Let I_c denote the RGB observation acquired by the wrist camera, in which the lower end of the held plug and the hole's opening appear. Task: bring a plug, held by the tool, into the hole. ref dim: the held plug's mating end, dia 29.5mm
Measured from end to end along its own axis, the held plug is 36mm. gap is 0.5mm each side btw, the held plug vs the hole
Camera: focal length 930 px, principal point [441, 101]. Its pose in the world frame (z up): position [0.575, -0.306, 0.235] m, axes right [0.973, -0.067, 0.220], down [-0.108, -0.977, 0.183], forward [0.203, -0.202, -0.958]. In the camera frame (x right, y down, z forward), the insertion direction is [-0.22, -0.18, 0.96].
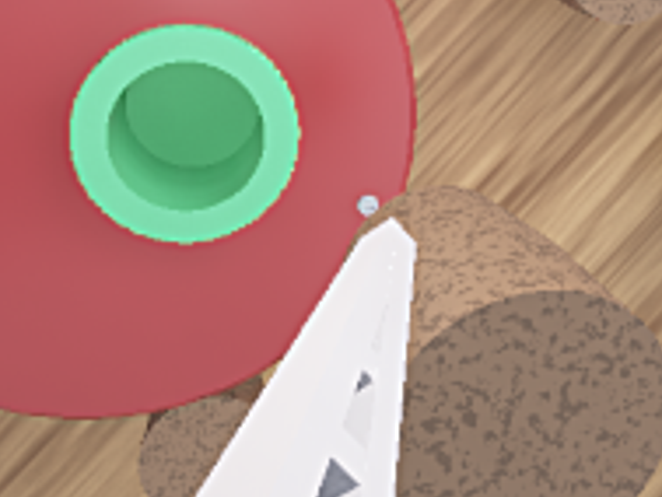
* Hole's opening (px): [187, 137]
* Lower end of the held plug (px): [433, 273]
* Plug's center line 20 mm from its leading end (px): [479, 351]
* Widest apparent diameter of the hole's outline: 159 px
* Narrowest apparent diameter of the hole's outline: 149 px
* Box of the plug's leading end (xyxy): [341, 185, 521, 356]
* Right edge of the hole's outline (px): [265, 133]
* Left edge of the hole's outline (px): [106, 141]
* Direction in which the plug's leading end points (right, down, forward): [-0.27, -0.27, 0.92]
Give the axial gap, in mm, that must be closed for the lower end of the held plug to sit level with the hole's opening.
Unclear when looking along the axis: about 57 to 77 mm. A side view would settle it.
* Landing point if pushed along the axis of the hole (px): [359, 147]
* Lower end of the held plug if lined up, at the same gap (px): [162, 265]
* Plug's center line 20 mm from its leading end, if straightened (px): [471, 337]
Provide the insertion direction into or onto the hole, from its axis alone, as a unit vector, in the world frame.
[0.00, 0.00, -1.00]
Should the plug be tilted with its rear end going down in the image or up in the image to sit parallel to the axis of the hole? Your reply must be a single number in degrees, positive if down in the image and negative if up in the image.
-5.5
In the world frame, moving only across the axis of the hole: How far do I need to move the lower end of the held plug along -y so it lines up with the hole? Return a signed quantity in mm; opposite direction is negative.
-6.3
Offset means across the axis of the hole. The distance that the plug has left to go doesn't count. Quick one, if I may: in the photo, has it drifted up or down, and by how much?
Down, 3.9 mm
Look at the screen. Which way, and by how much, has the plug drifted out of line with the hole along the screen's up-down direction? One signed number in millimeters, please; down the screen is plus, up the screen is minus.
+3.9 mm
